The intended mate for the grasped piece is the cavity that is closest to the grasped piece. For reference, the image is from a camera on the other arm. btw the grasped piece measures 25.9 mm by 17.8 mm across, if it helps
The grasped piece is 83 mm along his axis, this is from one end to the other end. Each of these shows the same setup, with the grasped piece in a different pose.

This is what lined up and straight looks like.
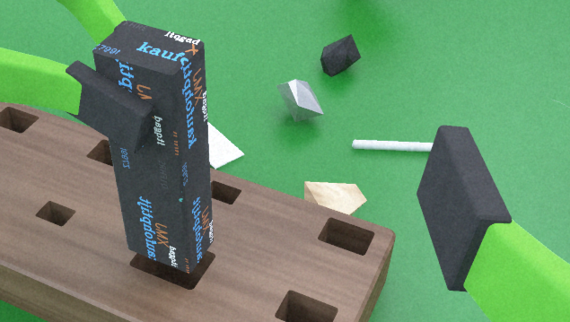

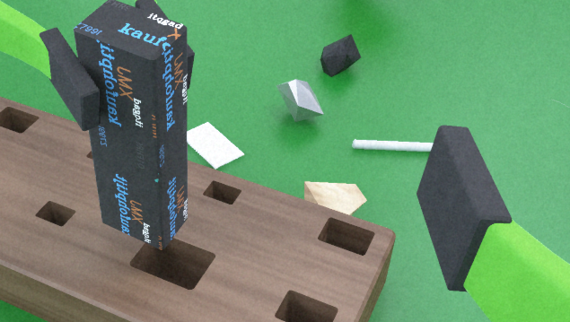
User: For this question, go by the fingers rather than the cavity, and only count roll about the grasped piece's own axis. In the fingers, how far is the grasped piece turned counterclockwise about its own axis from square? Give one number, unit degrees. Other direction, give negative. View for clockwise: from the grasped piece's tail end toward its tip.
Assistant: 28

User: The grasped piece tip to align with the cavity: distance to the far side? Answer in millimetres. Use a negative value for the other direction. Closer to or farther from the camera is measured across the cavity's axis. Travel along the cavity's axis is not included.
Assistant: -9

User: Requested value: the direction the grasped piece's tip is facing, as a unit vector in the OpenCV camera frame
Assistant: [-0.06, 0.67, 0.74]

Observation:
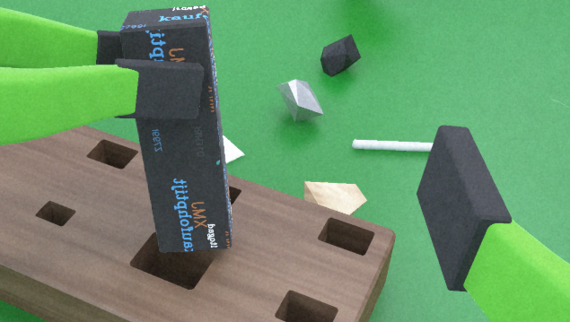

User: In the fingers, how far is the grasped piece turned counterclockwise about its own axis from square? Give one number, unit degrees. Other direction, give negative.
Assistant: -21

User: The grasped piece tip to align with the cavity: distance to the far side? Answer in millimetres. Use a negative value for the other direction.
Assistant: -6

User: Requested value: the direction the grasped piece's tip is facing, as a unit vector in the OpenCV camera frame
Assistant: [0.08, 0.84, 0.53]

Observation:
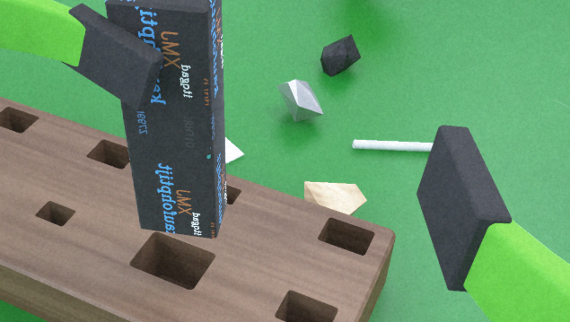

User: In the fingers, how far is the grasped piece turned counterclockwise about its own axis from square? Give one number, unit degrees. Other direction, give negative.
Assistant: 16

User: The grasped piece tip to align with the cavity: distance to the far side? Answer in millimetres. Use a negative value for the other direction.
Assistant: 4

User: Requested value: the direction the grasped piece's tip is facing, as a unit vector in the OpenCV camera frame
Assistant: [0.00, 0.72, 0.69]

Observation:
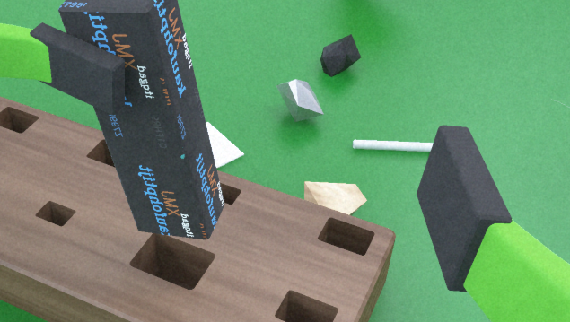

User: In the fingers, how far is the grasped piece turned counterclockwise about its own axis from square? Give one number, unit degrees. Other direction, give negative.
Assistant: 9

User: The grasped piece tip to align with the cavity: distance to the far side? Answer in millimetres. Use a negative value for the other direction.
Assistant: 3

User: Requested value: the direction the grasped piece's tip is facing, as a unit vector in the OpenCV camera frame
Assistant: [0.15, 0.73, 0.67]

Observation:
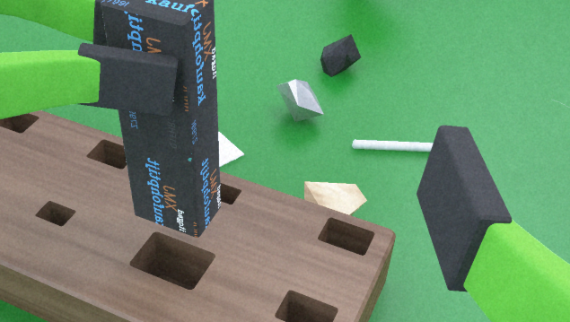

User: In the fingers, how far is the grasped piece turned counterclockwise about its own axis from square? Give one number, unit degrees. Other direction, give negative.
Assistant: -27

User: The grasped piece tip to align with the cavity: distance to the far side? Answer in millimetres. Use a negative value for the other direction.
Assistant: -6

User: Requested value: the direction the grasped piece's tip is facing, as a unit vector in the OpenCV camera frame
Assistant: [0.00, 0.72, 0.69]

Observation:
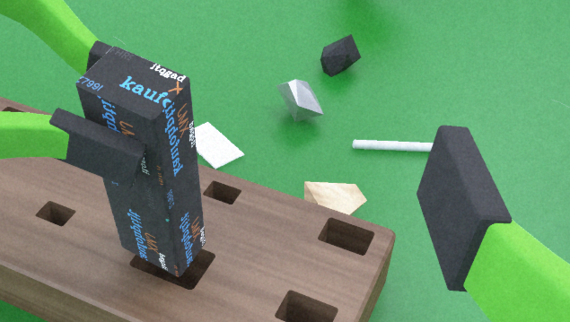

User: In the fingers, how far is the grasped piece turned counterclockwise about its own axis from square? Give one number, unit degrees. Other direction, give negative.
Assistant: -16

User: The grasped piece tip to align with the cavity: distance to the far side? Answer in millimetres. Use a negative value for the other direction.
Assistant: -4

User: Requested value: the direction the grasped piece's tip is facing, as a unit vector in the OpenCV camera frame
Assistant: [0.01, 0.60, 0.80]

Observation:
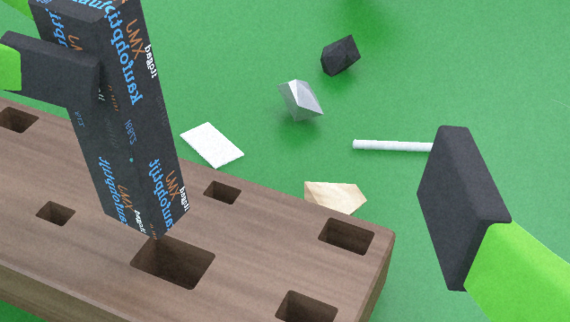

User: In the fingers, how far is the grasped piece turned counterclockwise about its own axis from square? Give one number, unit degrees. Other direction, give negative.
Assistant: -25

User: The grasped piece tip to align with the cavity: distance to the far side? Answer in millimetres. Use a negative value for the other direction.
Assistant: -5

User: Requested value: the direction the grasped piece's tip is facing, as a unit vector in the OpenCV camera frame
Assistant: [0.11, 0.72, 0.69]
